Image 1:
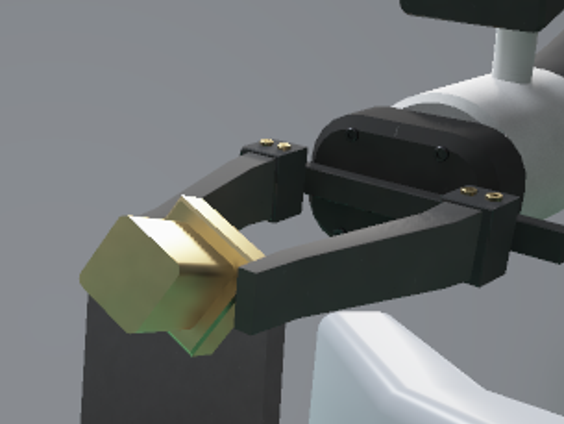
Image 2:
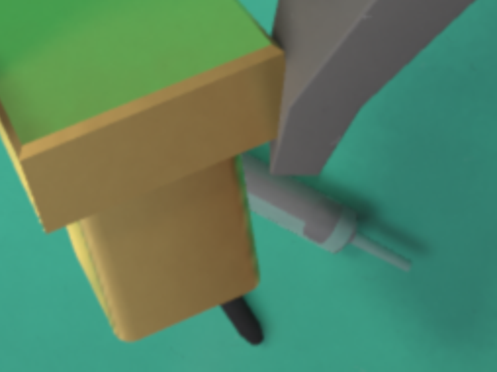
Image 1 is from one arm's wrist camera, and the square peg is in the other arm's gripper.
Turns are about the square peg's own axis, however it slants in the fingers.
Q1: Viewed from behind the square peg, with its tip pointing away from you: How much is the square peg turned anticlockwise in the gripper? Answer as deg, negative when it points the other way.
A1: 23
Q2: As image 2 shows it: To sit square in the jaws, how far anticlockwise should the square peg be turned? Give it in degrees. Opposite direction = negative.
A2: -23
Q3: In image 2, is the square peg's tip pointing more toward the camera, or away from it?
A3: away
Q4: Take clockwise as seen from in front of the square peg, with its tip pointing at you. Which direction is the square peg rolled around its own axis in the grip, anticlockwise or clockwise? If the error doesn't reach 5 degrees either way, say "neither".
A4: clockwise
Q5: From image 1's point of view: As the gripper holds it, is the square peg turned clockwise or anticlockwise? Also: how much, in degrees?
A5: 23 degrees clockwise
